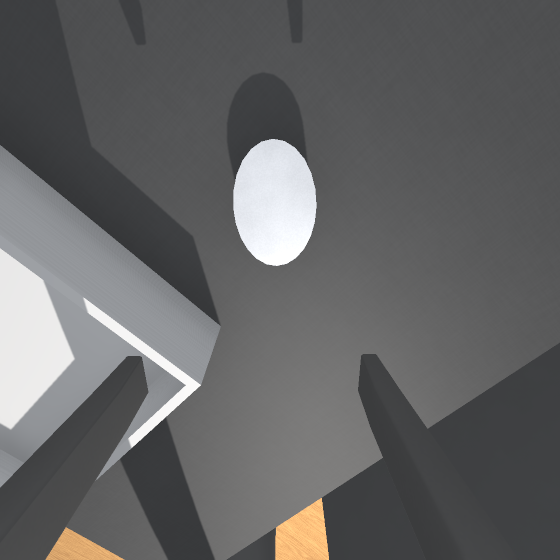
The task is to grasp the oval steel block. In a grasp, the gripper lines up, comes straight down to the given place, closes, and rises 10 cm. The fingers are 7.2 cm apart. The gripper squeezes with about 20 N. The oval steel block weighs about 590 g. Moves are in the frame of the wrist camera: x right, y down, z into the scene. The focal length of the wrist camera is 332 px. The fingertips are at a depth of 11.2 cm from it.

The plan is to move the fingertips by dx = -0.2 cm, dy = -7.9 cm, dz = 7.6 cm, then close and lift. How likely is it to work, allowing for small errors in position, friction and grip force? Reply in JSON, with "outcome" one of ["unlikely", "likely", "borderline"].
{"outcome": "likely"}
